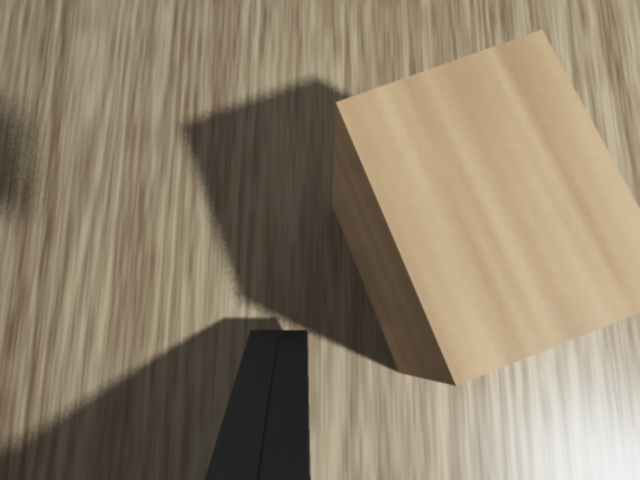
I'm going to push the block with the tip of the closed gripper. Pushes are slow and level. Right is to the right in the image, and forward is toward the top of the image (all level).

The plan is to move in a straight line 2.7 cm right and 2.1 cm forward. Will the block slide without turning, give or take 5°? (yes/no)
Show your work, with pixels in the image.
The push goes from [280, 337] to [386, 255].
In the image, it goes mostly right.
The center of mass is at [456, 236]. Projected to the push's height, it's at [436, 254].
The push's line passes above the center of mass.
Pushing right, above the center of mass, turns it clockwise.
Answer: no
